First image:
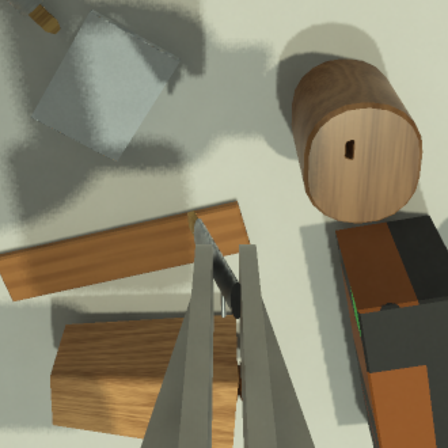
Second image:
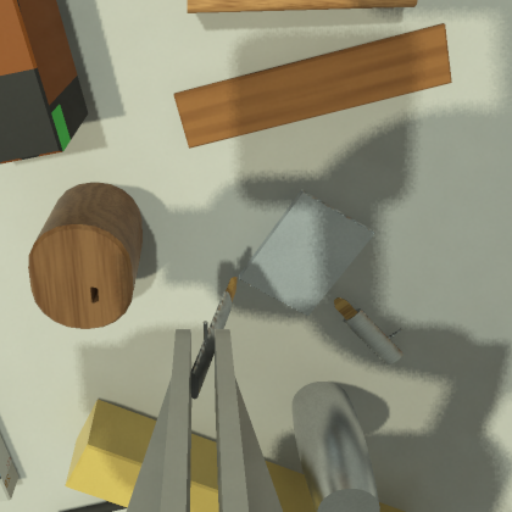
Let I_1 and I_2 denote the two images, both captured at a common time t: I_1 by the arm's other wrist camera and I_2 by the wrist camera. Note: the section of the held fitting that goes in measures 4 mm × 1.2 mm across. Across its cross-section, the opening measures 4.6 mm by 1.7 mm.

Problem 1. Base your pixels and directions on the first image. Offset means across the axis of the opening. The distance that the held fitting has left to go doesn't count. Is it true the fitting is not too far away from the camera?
No

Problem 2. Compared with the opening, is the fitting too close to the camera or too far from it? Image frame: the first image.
Too far

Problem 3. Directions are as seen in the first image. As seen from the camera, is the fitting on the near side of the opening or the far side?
far

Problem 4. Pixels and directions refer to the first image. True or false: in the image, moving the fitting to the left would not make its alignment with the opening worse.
False

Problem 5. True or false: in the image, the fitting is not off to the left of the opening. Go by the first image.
False

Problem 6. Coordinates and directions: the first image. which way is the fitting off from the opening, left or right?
left

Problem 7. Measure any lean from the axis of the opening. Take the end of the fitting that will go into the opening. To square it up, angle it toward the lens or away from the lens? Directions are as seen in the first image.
Toward the lens

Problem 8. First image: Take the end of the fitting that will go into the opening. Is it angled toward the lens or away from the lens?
Away from the lens

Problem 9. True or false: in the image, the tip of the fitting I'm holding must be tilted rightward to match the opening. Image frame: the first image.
True

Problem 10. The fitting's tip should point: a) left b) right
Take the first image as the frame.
b

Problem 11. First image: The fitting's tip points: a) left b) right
a
